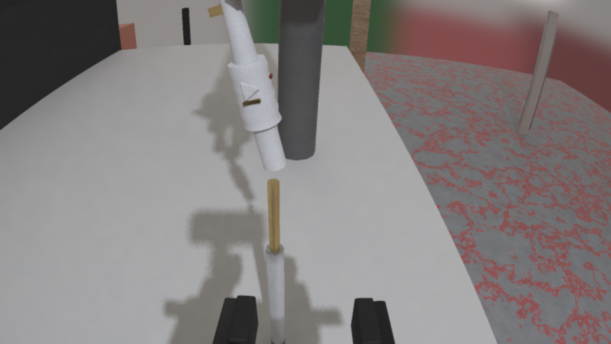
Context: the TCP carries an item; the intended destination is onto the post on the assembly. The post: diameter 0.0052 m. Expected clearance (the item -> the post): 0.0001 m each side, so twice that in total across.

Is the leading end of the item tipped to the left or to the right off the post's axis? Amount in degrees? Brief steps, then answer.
Leading end at [275, 165]
50 mm back along its center line: [242, 46]
If it were straight, that would be at [275, 42]
The difference has a component of 33.6 px to the left
At about 2.9 px/mm, that's 33.6 / 2.9 = 11.6 mm
Its top leans asin(11.6 / 50) = 13° that way, so its leading end points to the right
So: Right, 13 degrees
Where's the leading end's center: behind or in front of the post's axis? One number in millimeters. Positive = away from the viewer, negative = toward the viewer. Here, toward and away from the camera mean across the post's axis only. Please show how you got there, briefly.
Leading end at [275, 165], post at [273, 182]
Gap along the axis ≈ 6.8 mm
Pushed straight on, it lands at [275, 179]
Its miss has a component of 2.6 px away from the viewer
Scale that way ≈ 1.37 px/mm
Offset = 2.6 / 1.37 = 1.9 mm
So: 1.9
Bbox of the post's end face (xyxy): [267, 178, 279, 185]
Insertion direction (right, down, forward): [-0.04, 0.83, 0.55]
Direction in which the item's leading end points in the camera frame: [0.19, 0.81, 0.55]
